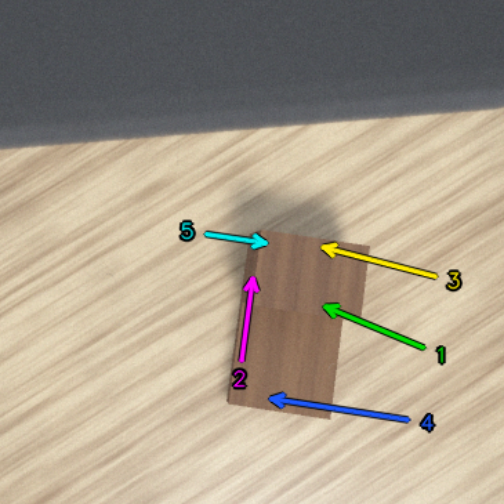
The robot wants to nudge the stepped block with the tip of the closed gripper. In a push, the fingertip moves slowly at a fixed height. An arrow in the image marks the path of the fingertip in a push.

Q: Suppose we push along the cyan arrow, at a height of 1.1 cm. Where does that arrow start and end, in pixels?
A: From (206, 234) to (265, 243)

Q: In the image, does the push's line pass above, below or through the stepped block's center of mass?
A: Above it

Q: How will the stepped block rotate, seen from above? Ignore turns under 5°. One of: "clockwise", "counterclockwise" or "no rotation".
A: clockwise
